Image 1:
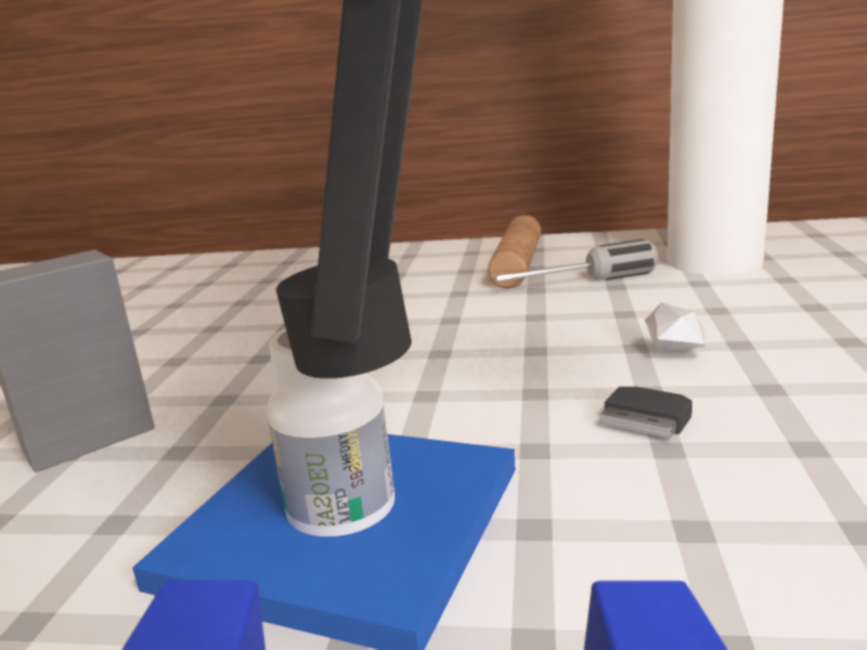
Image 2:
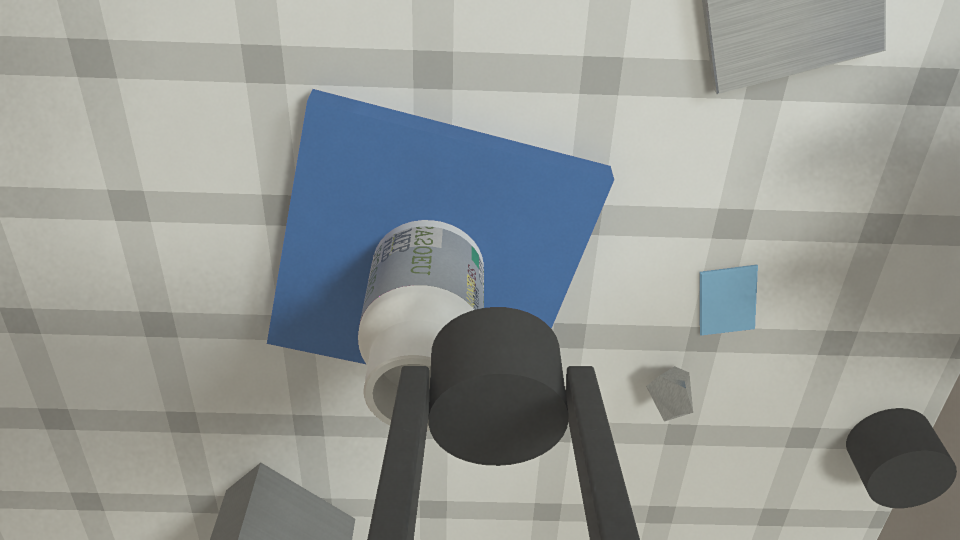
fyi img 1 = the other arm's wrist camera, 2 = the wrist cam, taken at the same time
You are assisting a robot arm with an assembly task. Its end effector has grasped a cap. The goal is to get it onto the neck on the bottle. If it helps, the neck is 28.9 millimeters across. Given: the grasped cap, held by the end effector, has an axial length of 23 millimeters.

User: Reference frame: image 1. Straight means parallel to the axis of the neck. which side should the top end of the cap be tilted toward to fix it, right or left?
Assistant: right

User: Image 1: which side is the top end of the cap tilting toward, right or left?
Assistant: left

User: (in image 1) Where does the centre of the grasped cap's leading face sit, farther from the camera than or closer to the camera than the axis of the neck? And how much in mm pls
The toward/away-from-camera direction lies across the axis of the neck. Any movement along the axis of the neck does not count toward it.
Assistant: closer, 26 mm

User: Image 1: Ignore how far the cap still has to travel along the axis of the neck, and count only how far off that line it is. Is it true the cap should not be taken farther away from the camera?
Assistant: No
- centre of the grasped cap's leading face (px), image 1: (353, 352)
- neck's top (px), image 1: (314, 335)
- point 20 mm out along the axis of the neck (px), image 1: (305, 274)
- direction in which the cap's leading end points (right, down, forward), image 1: [0.17, 0.92, 0.36]
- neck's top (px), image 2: (415, 396)
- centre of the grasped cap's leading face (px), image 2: (495, 353)
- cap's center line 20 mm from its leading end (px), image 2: (498, 412)
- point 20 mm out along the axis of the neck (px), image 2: (410, 450)
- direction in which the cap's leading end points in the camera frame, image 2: [-0.02, -0.64, 0.77]
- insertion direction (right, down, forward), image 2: [0.00, -0.57, 0.82]
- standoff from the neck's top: 2 mm
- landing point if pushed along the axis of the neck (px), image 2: (495, 347)
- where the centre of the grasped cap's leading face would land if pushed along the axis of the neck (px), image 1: (355, 360)

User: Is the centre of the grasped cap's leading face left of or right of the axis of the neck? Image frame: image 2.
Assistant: right

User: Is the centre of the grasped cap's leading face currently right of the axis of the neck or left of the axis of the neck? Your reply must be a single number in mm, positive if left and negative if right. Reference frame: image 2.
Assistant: -21

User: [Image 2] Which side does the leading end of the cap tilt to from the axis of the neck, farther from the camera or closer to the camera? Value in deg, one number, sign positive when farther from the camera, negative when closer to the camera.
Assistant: -4
